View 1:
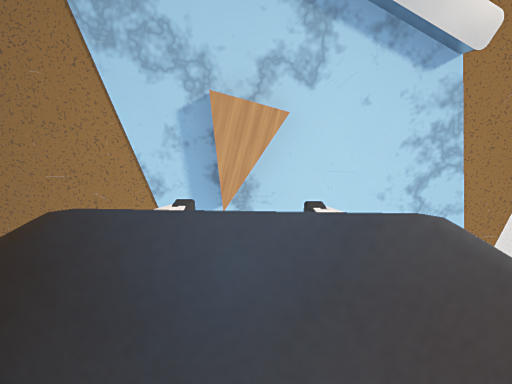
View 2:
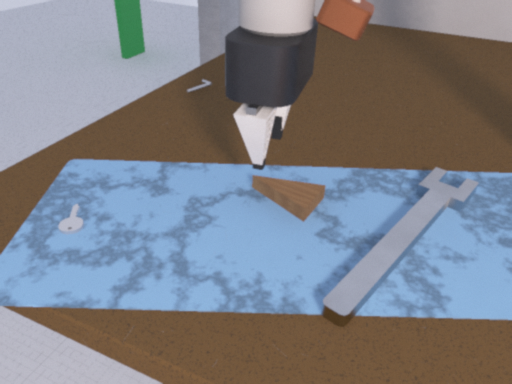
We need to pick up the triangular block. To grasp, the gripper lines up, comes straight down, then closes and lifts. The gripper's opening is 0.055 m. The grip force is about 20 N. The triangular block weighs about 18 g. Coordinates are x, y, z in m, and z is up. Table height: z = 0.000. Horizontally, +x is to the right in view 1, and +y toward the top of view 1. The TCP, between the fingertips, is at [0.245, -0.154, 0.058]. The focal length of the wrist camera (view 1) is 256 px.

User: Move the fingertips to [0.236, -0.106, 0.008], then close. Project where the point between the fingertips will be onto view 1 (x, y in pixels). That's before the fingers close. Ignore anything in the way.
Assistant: [235, 107]

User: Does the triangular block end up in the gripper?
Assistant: No
